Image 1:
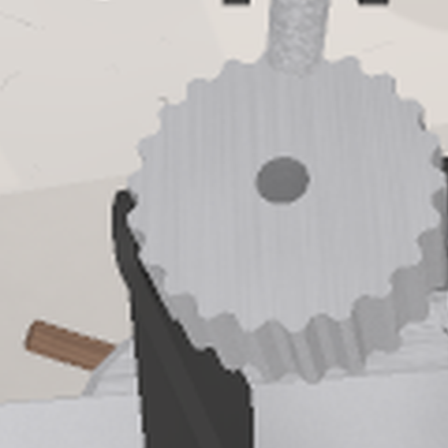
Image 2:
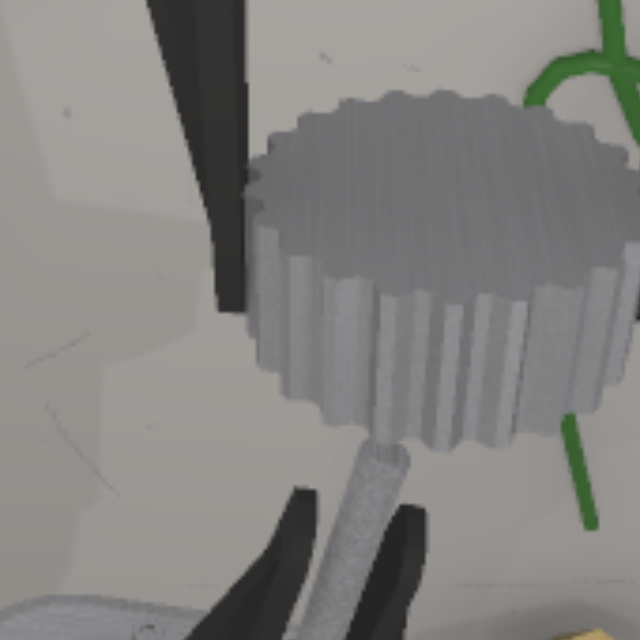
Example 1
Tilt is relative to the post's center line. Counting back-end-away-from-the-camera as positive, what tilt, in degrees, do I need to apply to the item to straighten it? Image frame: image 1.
-5 degrees

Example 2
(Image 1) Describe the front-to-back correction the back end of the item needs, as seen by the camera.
Leaning toward the camera

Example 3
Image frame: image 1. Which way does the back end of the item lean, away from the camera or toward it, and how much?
Away from the camera, 5 degrees.

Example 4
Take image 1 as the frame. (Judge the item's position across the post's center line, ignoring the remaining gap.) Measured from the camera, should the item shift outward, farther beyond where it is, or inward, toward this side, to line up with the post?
Outward

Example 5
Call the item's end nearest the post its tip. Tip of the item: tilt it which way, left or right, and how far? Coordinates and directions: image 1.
11° to the right

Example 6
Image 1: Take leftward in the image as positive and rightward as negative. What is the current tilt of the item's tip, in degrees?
11°

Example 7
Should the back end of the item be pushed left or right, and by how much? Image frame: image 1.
Left, 11°
